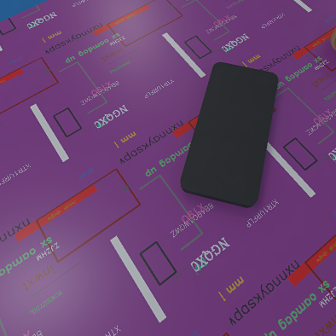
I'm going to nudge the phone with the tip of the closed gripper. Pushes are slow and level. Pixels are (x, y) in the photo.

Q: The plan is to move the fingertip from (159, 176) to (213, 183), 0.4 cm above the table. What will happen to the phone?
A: It slides, and turns counterclockwise by about 20° (seen from above).
